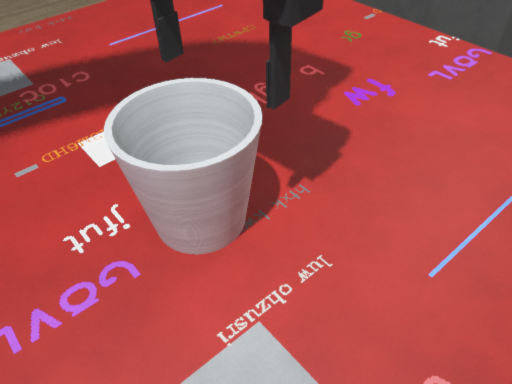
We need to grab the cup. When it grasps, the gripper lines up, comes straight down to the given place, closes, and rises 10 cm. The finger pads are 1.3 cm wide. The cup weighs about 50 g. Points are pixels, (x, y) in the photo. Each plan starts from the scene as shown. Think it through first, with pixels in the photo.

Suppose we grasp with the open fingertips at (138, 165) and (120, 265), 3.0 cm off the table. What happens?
Way in: a finger hits the cup at (120, 103).
Answer: A finger hits the cup on the way in.

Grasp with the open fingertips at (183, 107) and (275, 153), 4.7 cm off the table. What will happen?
Way in: clear.
The fingers overlap it by 2.4 cm from their tips.
They meet a corner or a slope.
That's too steep for friction to hold.
Answer: It slips out as the fingers close.
